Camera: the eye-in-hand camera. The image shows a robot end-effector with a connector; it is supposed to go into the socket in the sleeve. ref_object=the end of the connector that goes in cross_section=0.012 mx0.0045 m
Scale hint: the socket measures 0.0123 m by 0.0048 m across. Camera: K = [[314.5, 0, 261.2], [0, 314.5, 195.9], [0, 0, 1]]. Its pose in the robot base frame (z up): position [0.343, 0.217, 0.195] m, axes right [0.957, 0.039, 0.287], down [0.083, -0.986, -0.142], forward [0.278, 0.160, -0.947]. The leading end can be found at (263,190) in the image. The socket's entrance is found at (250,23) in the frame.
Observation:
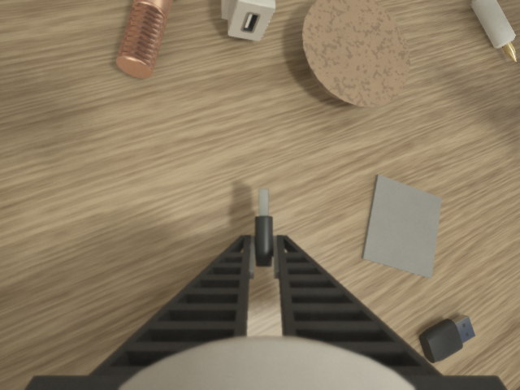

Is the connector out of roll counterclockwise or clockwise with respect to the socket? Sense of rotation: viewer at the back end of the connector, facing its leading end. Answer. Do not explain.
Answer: Counterclockwise
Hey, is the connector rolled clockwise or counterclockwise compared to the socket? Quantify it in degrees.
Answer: Counterclockwise, 17°
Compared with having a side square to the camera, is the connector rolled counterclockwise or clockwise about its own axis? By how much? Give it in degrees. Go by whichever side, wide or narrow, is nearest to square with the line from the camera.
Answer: 0°
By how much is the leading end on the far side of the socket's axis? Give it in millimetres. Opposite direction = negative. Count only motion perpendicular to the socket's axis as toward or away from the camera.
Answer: 1.4
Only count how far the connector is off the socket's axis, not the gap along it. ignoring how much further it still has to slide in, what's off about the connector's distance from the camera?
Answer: it's too far
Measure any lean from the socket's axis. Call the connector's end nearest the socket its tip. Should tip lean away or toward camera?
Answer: away
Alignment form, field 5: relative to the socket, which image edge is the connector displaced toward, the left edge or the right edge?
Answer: Right edge
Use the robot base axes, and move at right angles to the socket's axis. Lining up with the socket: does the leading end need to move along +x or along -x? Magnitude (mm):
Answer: -x, 5.7 mm
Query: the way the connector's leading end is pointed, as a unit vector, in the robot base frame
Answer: [-0.05, 1.00, 0.04]
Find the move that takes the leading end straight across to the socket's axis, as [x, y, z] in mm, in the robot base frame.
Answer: [-5.7, -0.3, -0.2]
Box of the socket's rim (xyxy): [242, 13, 258, 31]
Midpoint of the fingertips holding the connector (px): (263,239)
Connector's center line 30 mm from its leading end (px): (263,257)
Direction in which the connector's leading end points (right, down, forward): [0.00, -0.99, 0.11]
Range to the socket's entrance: 17.5 cm
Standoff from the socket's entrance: 82.3 mm
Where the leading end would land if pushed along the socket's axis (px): (261,24)
